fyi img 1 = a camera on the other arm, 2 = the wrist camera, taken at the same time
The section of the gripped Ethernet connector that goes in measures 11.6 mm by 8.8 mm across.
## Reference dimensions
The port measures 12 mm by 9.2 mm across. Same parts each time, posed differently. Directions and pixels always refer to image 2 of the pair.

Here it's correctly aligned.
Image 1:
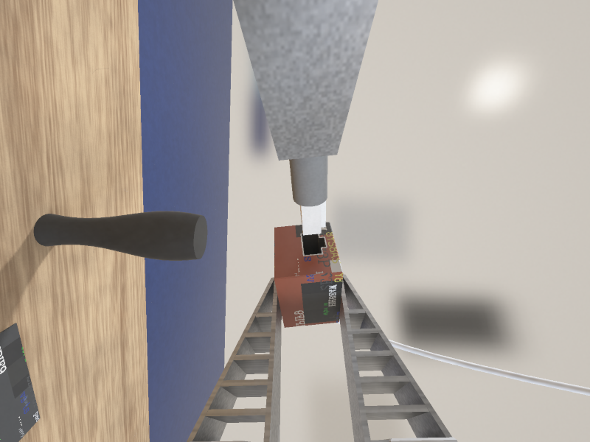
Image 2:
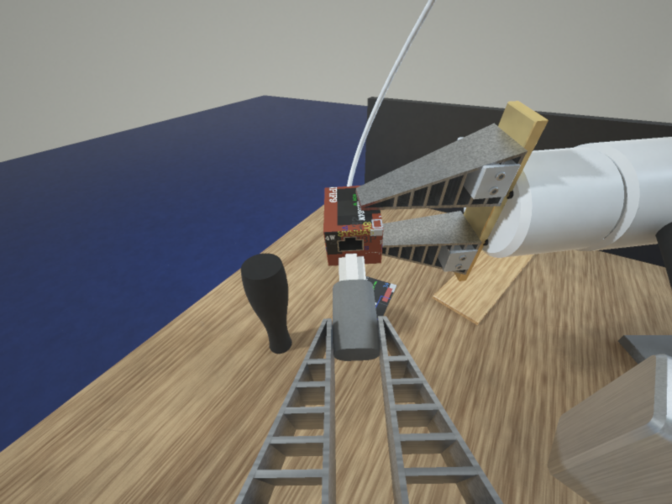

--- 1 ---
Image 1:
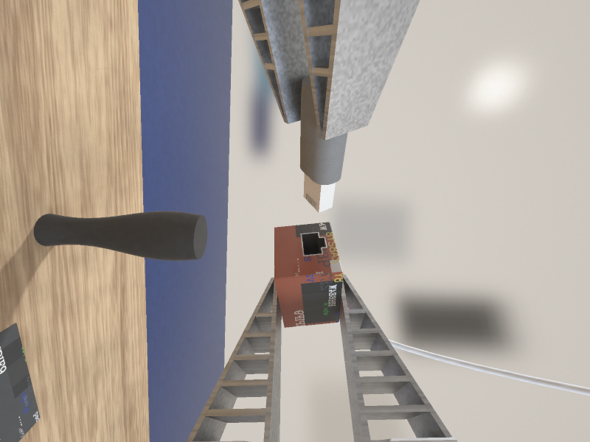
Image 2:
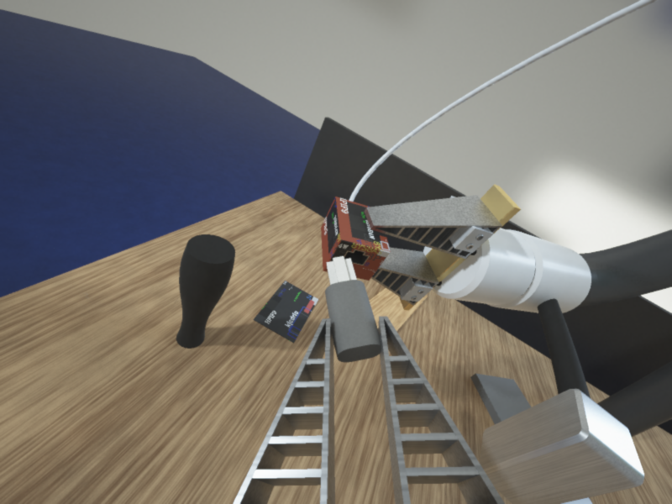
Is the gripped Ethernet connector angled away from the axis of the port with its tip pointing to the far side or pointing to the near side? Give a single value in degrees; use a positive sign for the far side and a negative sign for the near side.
+1
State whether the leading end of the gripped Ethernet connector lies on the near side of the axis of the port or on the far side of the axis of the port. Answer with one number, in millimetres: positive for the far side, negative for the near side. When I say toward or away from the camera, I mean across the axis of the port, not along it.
-9.7
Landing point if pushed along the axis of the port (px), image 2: (337, 247)

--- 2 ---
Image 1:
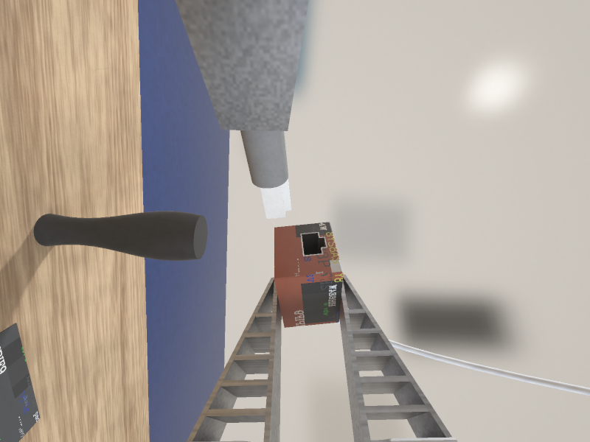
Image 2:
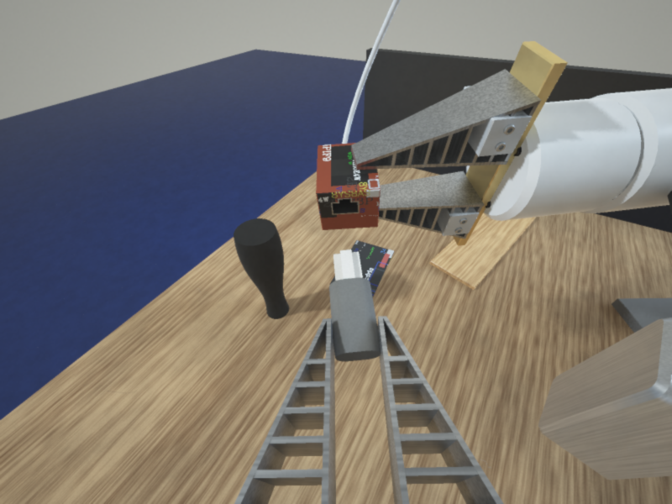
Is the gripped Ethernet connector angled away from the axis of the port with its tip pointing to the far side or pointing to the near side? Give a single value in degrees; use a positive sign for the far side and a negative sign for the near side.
0
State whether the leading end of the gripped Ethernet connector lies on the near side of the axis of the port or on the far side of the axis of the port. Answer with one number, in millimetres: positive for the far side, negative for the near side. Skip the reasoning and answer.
+12.2
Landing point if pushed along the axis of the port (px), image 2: (344, 225)

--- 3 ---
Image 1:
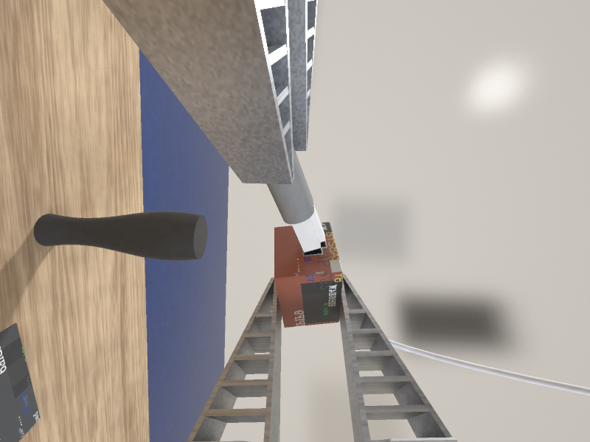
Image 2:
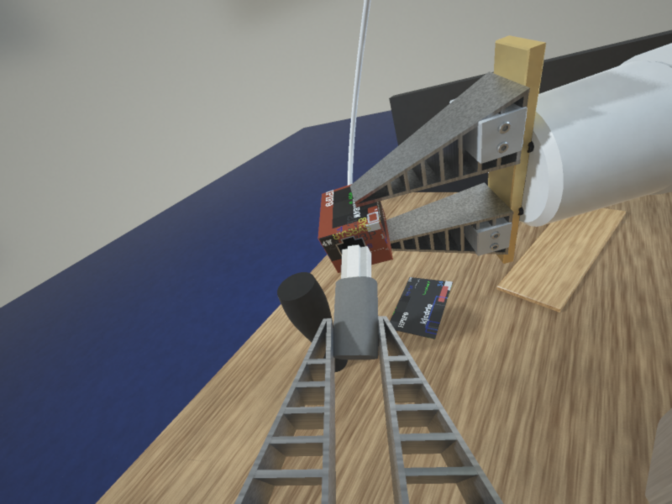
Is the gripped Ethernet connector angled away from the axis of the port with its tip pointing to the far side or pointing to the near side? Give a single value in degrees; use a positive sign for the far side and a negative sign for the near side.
-17
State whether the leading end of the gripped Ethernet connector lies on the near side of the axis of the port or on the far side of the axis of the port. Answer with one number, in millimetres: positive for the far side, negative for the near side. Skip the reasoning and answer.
-0.7
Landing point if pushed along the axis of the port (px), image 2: (356, 245)

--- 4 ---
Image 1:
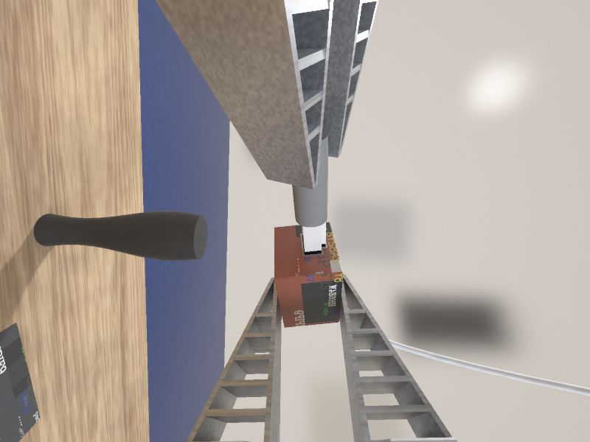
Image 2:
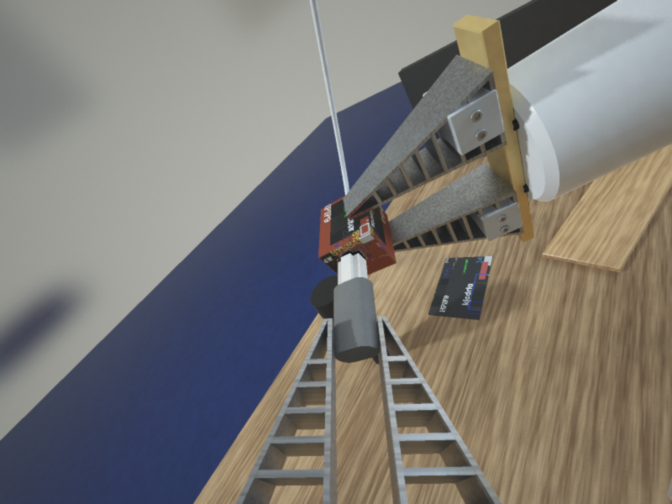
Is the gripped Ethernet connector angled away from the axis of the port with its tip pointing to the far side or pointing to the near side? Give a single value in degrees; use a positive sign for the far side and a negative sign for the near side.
0
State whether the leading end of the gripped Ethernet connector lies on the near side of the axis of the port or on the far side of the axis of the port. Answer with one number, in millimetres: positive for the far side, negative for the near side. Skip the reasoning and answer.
-0.1
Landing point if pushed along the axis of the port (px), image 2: (351, 259)
